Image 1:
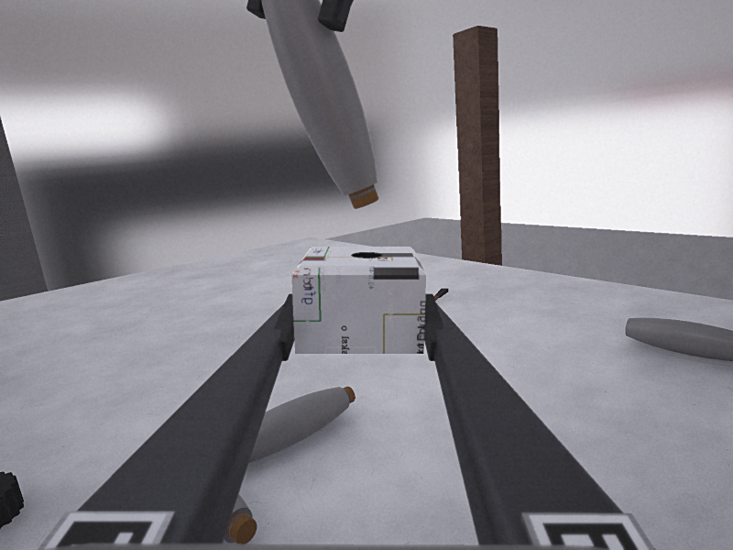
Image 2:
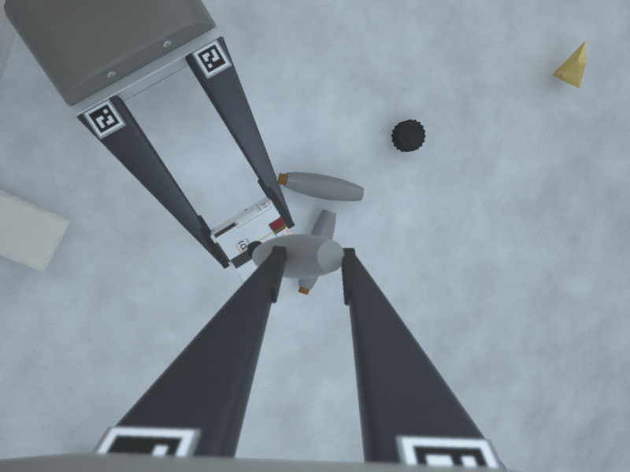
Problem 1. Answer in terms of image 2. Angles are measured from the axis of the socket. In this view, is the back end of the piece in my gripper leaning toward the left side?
No
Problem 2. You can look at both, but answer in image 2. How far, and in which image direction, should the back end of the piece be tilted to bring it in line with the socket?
17° to the left
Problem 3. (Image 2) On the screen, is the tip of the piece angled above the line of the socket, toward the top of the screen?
No
